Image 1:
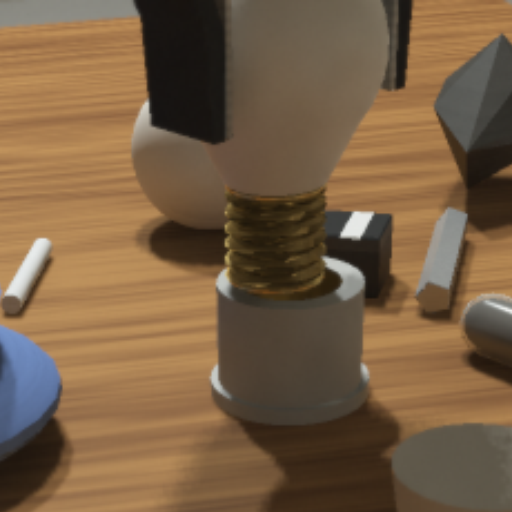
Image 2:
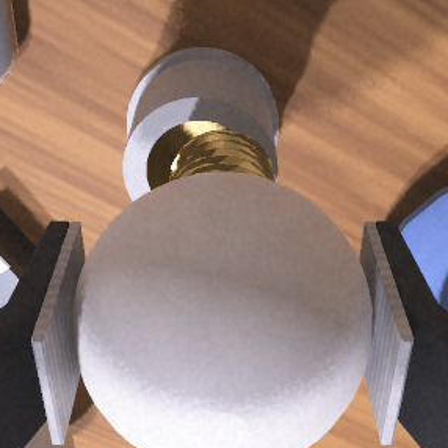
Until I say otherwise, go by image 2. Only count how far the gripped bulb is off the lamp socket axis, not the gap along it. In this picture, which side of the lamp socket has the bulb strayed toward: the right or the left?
It has strayed toward the right.

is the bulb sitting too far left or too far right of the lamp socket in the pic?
too far right
